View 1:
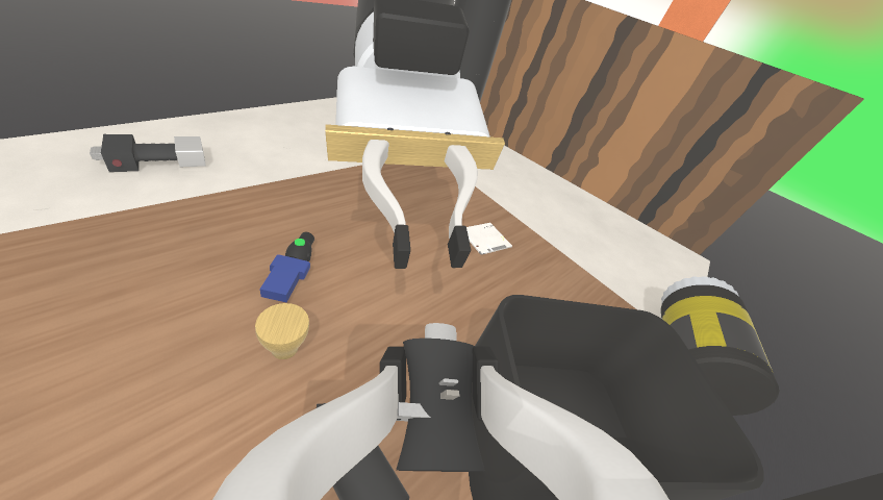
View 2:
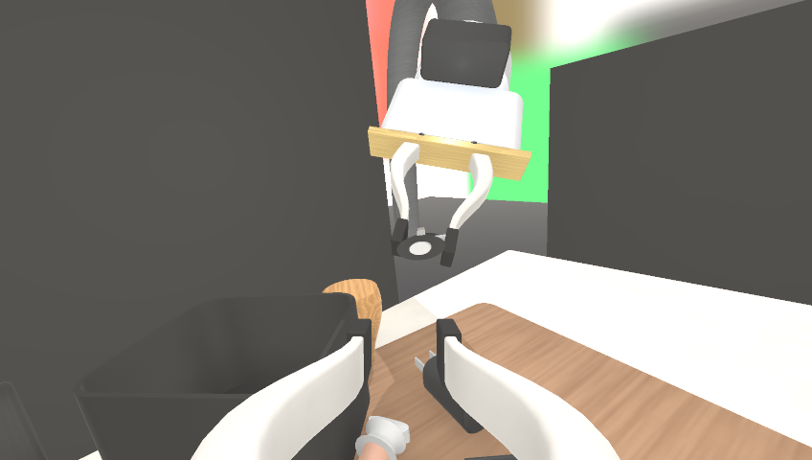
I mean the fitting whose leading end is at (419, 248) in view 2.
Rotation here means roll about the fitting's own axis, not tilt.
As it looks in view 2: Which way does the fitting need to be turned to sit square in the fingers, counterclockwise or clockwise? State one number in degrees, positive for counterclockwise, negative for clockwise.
-19
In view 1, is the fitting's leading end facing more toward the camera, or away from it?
Away
